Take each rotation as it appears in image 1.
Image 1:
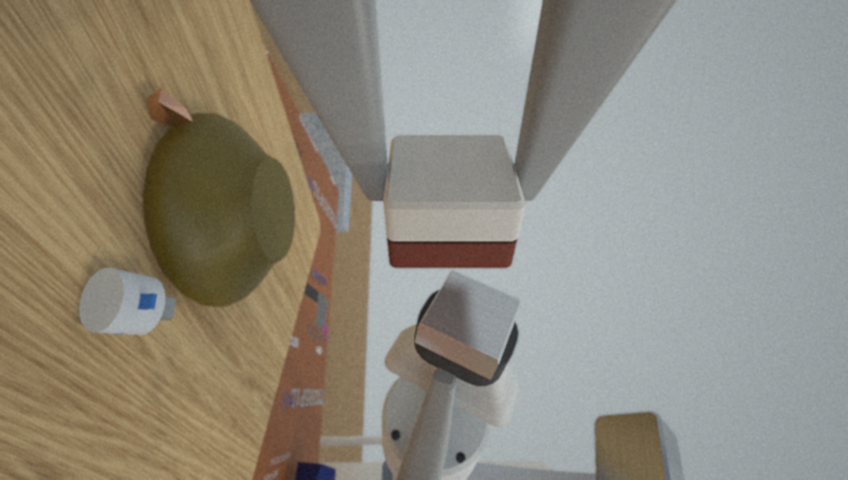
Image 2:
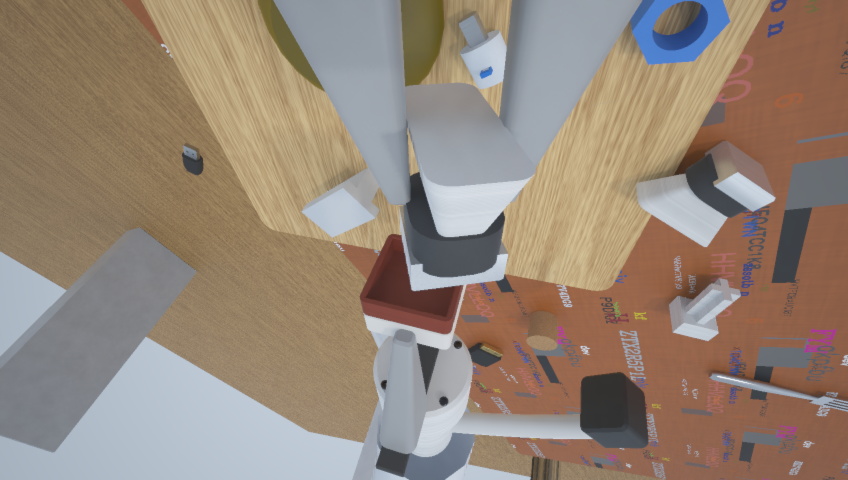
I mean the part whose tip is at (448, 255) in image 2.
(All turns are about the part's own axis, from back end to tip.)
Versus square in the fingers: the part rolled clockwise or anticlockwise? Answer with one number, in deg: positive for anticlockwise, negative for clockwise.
-9
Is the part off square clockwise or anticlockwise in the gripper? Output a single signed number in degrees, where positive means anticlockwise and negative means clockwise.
-9
